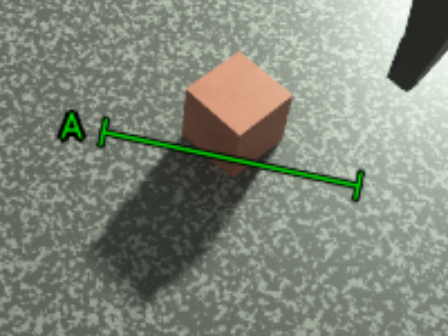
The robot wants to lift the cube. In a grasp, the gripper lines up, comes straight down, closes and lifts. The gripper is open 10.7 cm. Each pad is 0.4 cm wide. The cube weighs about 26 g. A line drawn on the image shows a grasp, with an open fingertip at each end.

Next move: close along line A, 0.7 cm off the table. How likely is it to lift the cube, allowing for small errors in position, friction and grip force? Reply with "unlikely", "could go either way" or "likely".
unlikely
